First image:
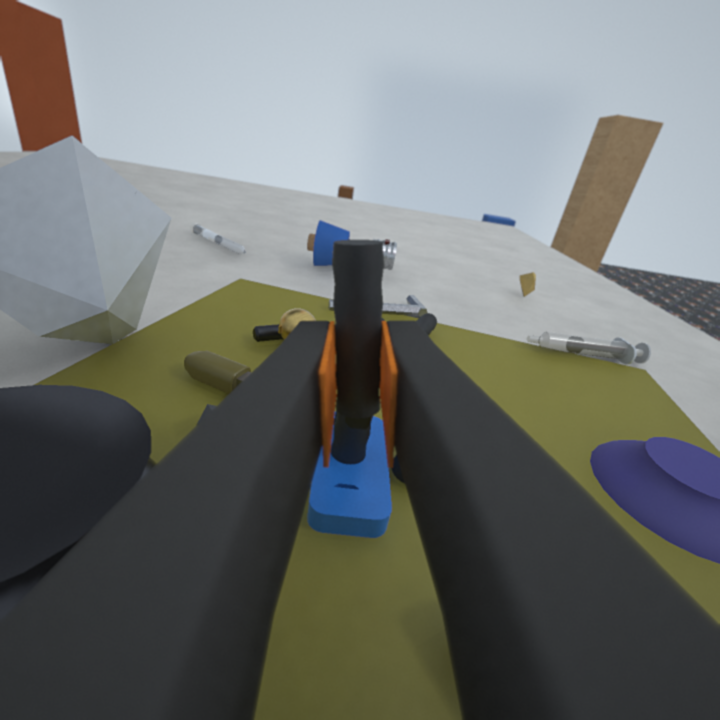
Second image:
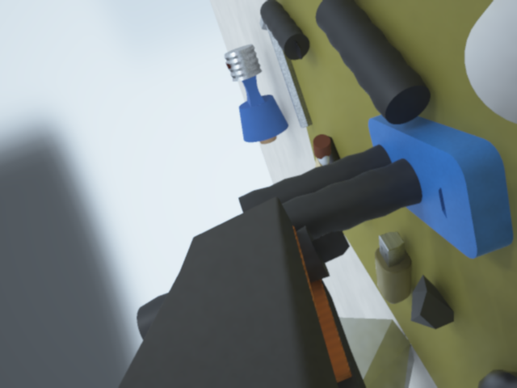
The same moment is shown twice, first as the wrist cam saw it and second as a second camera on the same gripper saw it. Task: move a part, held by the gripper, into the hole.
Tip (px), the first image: (358, 428)
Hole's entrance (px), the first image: (346, 486)
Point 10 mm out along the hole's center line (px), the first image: (350, 463)
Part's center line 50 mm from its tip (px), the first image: (358, 258)
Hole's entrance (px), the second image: (442, 202)
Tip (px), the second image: (345, 237)
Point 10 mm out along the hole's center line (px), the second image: (403, 216)
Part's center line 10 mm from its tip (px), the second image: (307, 255)
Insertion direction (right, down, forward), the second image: [0.94, -0.34, 0.02]
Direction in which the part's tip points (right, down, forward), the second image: [0.89, -0.44, -0.12]
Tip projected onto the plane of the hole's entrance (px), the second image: (442, 201)
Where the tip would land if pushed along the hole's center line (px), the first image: (347, 486)
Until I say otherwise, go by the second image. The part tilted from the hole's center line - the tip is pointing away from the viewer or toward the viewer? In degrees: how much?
Toward, 9.1°
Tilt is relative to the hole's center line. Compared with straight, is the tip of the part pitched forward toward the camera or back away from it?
The tip is pitched forward toward the camera.
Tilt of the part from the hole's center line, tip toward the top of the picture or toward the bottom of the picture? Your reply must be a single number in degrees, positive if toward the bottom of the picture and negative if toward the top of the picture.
-4.6
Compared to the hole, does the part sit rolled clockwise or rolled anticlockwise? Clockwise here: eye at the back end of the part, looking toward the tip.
Clockwise
